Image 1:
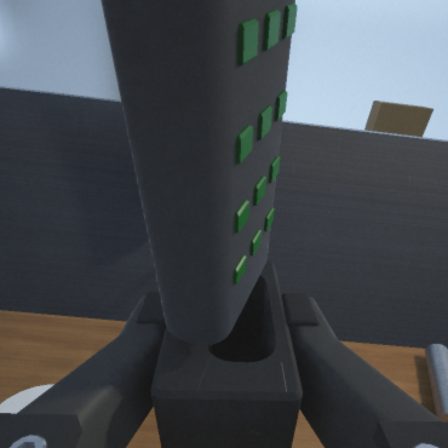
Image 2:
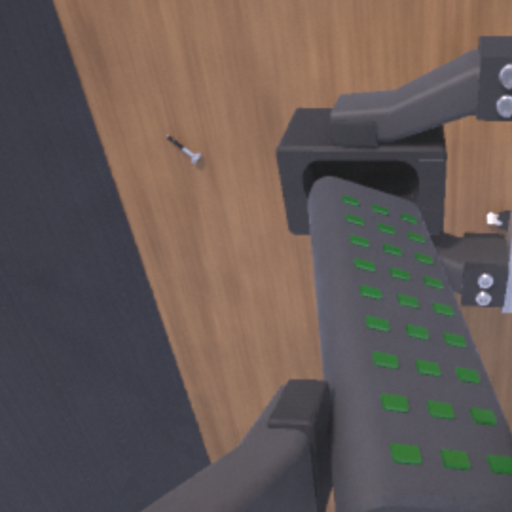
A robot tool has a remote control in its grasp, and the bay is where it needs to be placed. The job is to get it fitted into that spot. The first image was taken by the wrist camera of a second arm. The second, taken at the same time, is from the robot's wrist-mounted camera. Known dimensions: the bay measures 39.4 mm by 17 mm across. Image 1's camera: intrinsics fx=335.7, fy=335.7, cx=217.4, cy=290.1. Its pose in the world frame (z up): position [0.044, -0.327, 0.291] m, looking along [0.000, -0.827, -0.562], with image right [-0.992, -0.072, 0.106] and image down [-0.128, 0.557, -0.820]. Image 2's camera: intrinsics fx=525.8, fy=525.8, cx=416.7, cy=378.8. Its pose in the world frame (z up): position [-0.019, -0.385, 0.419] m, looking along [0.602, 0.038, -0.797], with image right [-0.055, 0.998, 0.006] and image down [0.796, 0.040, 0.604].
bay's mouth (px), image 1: (239, 308)
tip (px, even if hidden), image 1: (221, 289)
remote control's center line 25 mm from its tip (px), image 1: (219, 201)
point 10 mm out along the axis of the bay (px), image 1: (240, 277)
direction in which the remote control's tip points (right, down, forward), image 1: [0.02, 0.71, 0.70]
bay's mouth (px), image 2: (361, 185)
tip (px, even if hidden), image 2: (365, 208)
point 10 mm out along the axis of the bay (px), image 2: (359, 198)
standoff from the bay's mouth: 7.2 mm
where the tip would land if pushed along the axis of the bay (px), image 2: (366, 199)
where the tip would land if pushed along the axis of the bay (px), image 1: (221, 311)
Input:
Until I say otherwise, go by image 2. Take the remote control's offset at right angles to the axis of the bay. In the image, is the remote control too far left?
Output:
No
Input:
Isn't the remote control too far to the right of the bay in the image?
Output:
Yes
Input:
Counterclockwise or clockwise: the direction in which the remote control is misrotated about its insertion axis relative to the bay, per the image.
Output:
clockwise
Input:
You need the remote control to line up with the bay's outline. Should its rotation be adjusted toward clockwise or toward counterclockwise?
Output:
It should be adjusted toward counterclockwise.
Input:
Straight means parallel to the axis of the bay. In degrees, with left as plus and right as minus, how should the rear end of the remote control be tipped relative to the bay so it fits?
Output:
+10°
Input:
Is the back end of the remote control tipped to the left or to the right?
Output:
right
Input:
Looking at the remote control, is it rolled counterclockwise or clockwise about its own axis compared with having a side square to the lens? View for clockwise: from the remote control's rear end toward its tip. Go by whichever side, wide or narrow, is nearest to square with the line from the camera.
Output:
clockwise
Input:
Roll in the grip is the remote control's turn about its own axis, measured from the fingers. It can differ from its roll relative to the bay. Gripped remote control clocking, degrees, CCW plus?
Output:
-22°
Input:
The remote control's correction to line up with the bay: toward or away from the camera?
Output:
Toward
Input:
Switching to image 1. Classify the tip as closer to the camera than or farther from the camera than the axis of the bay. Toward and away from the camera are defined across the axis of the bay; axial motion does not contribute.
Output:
closer
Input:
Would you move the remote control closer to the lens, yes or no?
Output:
No
